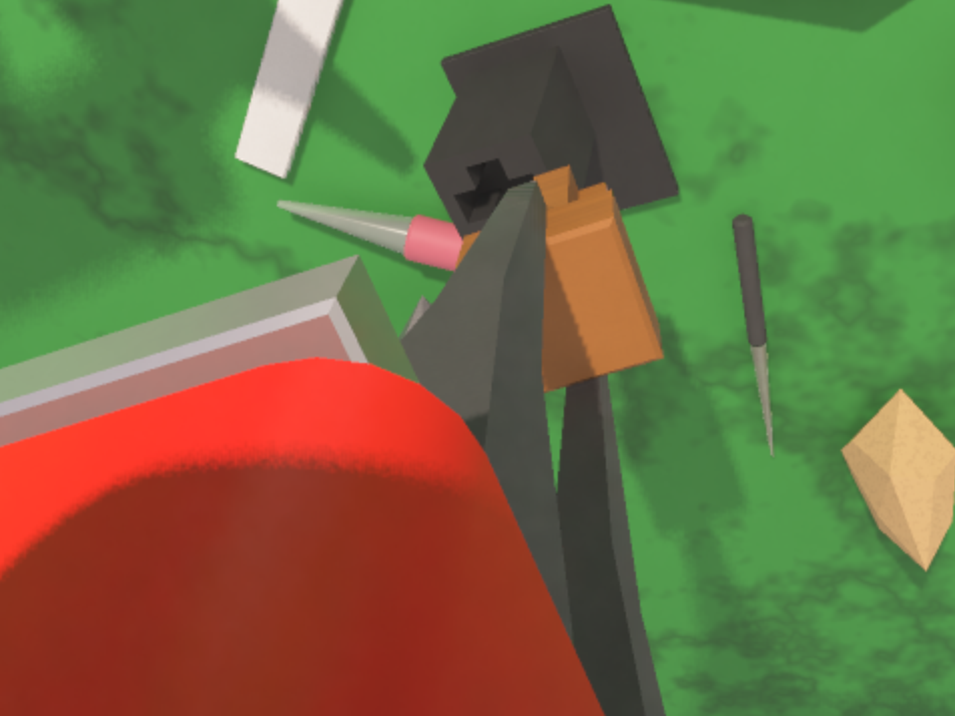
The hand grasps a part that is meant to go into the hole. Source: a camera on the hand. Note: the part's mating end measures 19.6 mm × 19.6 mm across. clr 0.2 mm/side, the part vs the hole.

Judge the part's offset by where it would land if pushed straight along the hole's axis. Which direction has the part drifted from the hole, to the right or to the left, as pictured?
It has drifted to the right.
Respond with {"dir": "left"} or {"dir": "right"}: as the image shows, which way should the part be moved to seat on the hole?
{"dir": "left"}
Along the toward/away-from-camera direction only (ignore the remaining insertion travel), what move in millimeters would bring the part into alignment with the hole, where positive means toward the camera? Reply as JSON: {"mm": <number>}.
{"mm": -11.5}
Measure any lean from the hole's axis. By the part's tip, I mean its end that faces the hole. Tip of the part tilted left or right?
Left
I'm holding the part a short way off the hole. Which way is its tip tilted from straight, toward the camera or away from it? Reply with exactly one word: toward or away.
away
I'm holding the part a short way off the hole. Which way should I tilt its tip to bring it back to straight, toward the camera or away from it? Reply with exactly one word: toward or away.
toward
